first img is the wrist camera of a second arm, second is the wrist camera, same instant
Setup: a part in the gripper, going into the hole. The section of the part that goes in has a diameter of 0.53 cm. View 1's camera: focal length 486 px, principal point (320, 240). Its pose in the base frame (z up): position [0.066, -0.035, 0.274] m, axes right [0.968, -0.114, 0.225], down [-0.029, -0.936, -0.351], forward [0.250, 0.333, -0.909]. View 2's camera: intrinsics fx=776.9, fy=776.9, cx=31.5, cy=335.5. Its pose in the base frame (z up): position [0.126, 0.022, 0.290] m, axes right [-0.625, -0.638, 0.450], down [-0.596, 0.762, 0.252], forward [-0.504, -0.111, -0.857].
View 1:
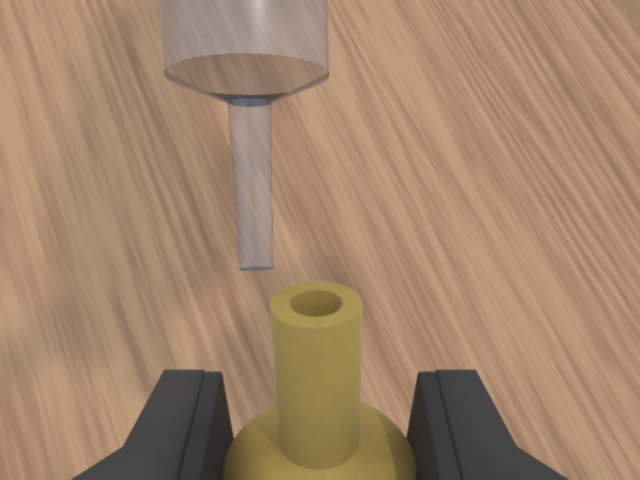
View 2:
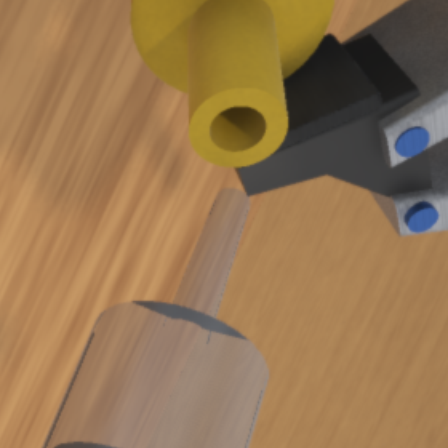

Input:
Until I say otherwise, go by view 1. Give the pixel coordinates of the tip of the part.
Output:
(256, 268)

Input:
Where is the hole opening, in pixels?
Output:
(316, 302)

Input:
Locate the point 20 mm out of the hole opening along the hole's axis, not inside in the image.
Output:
(312, 139)

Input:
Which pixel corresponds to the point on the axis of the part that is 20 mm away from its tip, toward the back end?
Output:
(249, 105)

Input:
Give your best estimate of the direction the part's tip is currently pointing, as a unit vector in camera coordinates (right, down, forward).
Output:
[0.03, 1.00, 0.08]

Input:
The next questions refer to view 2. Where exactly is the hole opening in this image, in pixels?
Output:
(237, 129)

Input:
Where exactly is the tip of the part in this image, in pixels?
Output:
(233, 200)

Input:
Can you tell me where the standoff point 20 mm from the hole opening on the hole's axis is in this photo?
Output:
(245, 250)

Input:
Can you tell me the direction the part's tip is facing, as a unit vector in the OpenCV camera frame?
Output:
[0.38, -0.81, 0.45]

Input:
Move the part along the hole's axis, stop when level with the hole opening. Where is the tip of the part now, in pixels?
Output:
(232, 181)

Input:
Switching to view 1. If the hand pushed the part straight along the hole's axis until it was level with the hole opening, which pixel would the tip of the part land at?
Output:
(258, 293)

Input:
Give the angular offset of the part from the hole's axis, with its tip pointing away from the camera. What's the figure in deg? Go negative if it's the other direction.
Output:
-18

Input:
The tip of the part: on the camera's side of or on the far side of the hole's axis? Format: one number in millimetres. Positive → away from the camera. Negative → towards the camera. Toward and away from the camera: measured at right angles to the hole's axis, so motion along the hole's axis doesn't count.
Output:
+3.2

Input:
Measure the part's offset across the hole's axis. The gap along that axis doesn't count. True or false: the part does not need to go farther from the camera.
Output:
True
